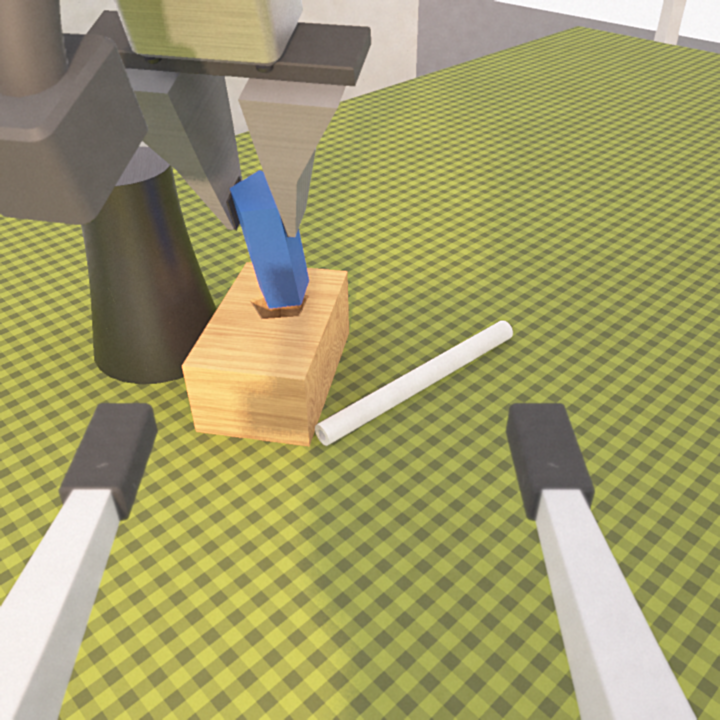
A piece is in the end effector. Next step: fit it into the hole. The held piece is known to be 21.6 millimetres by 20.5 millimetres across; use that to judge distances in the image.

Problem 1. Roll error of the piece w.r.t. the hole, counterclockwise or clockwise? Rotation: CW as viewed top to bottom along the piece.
clockwise
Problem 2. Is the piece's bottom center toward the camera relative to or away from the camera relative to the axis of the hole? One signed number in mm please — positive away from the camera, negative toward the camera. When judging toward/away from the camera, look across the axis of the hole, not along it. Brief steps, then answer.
Bottom at (284, 289), hole at (279, 303)
Gap along the axis ≈ 6.3 mm
Pushed straight in, it lands at (285, 302)
Its miss has a component of 0.5 px away from the camera
Scale that way ≈ 1.29 px/mm
Offset = 0.5 / 1.29 = 0.4 mm
=> 0.4
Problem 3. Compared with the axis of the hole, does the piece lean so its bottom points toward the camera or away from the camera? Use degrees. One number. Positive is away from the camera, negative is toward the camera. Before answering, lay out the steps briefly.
If it were straight, the piece would be seen about 58° from end-on
It's seen about 41° from end-on
Its top leans 58 - 41 = 17° toward the camera, so its bottom points away from the camera
=> 17
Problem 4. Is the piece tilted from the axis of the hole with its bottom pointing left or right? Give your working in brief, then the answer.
Bottom at (284, 289)
50 mm back along its center line: (261, 201)
If it were straight, that would be at (274, 177)
The difference has a component of 14.4 px left
At about 2.72 px/mm, that's 14.4 / 2.72 = 5.3 mm
Its top leans asin(5.3 / 50) = 6° that way, so its bottom points right
=> right
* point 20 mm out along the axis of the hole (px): (275, 262)
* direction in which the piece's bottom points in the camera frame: [0.08, 0.56, 0.83]
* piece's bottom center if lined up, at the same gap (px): (278, 290)
